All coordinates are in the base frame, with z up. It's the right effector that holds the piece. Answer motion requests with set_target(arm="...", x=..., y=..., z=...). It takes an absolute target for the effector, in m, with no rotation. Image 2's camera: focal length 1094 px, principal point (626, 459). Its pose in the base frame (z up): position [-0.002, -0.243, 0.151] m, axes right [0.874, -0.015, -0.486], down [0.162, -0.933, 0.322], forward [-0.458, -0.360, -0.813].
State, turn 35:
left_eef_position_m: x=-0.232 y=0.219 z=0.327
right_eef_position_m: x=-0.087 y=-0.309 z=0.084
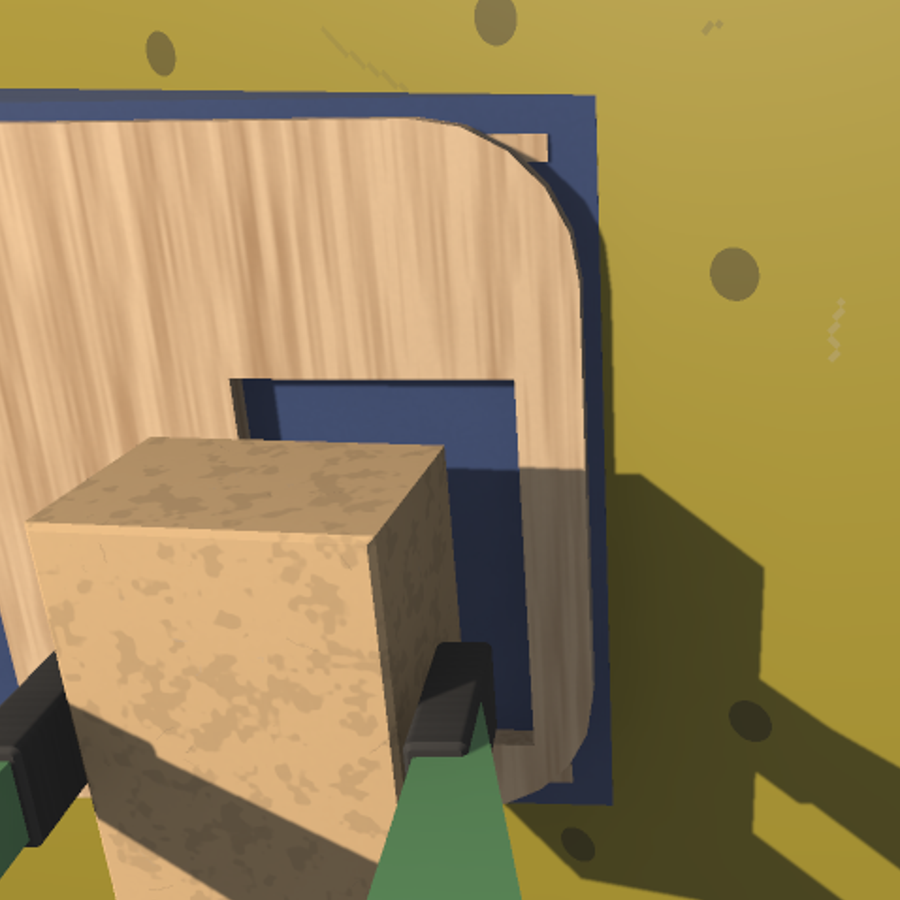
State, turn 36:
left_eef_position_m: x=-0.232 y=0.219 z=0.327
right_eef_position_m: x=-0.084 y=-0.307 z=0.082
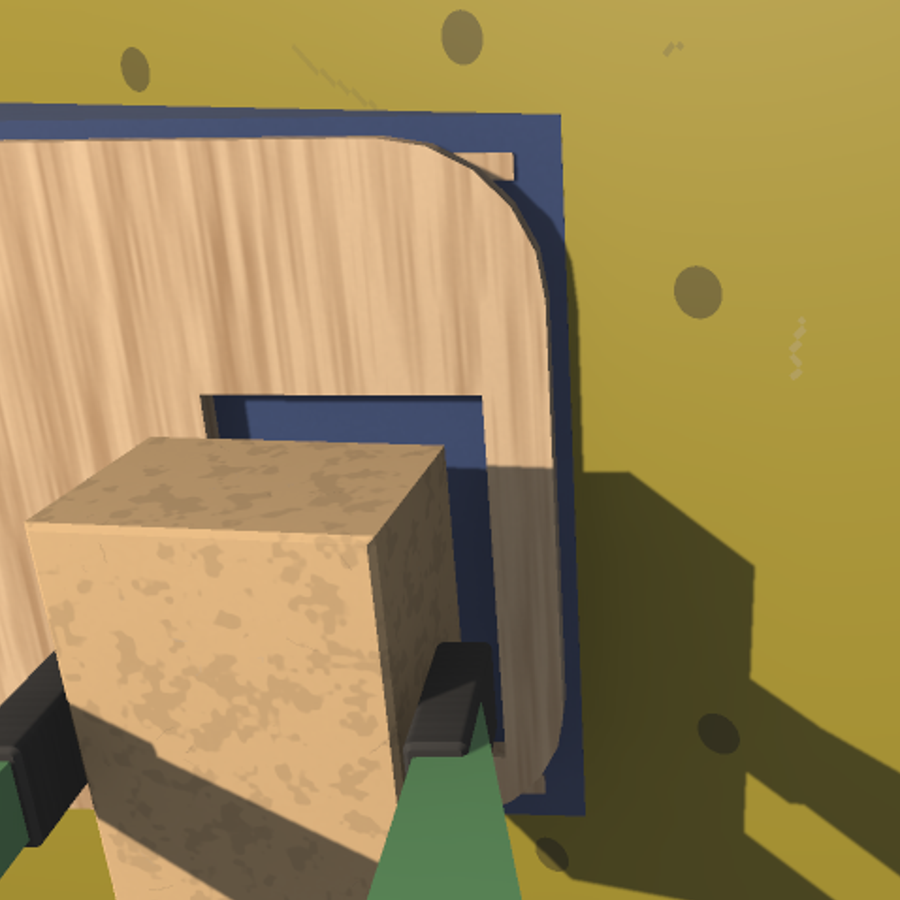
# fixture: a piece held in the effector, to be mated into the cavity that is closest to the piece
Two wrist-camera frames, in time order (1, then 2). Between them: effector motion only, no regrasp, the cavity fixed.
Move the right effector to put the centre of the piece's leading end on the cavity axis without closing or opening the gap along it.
set_target(arm="right", x=-0.084, y=-0.308, z=0.082)
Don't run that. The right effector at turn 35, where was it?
x=-0.087 y=-0.309 z=0.084
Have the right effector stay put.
set_target(arm="right", x=-0.084, y=-0.307, z=0.082)
